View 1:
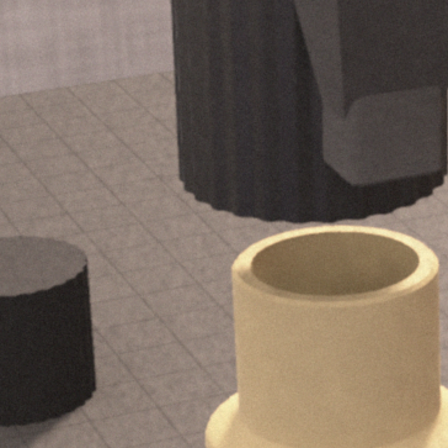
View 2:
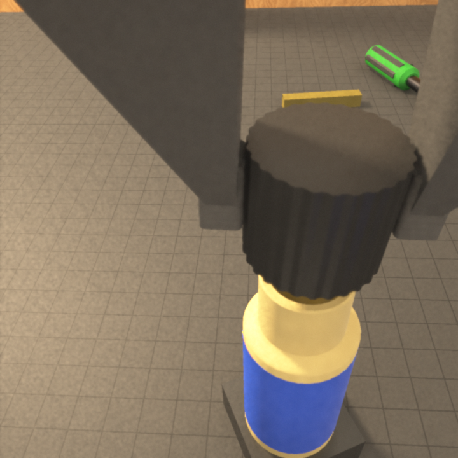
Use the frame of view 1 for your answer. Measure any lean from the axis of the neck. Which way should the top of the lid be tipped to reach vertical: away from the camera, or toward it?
away
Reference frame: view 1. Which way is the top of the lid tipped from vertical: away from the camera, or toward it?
toward
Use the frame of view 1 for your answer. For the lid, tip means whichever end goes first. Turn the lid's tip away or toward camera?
toward
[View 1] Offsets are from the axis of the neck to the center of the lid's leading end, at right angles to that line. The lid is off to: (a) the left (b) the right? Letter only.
a
